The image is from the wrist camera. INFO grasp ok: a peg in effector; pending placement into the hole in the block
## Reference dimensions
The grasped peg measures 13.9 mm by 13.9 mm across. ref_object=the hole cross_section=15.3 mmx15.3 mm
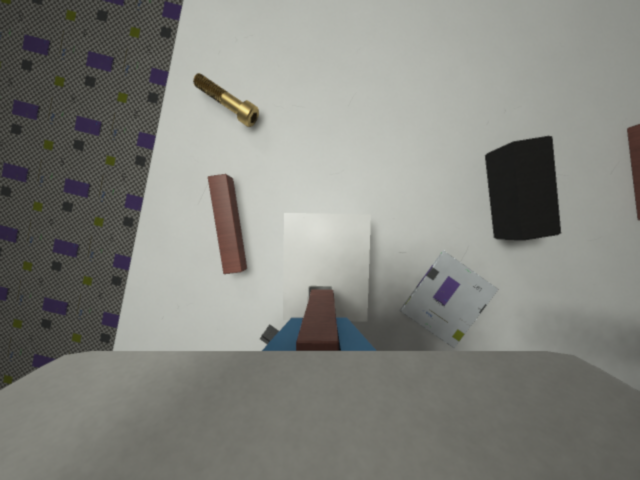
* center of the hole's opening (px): (320, 298)
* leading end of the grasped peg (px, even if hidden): (322, 300)
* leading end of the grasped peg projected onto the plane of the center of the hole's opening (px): (322, 296)
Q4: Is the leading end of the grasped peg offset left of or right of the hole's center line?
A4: right
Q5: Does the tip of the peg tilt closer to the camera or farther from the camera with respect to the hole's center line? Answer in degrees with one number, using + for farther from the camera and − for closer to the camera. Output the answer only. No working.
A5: 1
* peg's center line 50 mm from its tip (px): (319, 334)
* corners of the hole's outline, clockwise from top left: (309, 286), (332, 287), (331, 309), (308, 309)
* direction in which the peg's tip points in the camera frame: [0.04, -0.05, 1.00]
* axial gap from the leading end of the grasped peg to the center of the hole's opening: 7.7 mm
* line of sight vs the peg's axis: 16°
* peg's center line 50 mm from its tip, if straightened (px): (324, 336)
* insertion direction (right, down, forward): [0.00, -0.06, 1.00]
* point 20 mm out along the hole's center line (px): (320, 308)
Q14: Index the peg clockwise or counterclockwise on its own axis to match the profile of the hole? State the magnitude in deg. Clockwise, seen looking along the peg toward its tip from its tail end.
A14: clockwise, 1°
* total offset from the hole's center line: 1.6 mm
